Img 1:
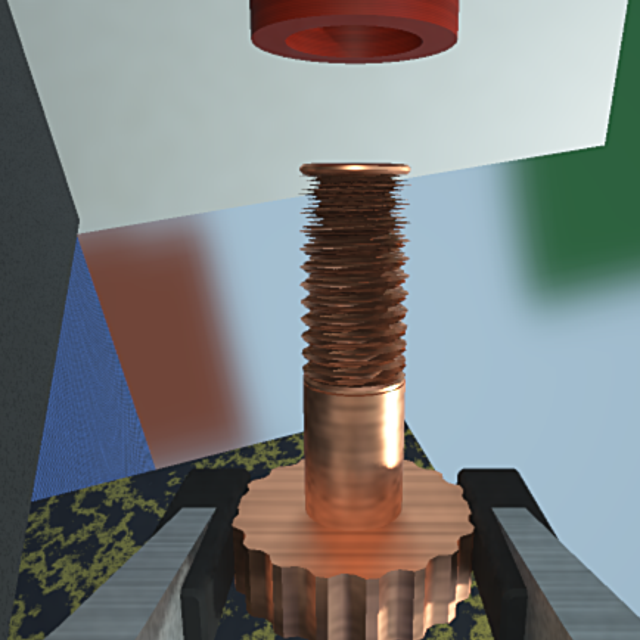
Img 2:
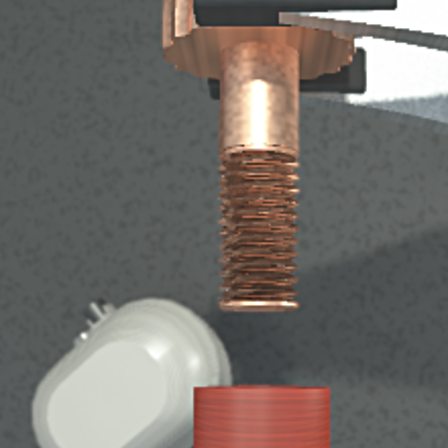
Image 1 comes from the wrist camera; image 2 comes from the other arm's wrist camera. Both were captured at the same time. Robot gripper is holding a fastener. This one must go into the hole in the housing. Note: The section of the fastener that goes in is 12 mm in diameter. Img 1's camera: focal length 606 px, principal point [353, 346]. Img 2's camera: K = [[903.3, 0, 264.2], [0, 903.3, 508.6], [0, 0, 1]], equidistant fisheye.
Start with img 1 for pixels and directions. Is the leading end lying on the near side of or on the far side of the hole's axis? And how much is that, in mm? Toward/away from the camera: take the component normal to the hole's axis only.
0.5 mm to the far side
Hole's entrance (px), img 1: [354, 43]
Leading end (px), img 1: [355, 164]
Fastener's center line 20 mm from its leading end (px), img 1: [354, 351]
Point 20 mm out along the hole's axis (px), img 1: [353, 248]
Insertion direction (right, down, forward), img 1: [0.00, -0.97, -0.25]
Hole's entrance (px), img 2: [261, 387]
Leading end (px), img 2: [258, 309]
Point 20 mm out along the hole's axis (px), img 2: [262, 251]
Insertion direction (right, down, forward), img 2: [-0.01, 0.99, 0.16]
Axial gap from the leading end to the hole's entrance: 11.4 mm
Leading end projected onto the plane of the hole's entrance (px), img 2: [258, 387]
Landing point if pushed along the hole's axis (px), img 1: [355, 44]
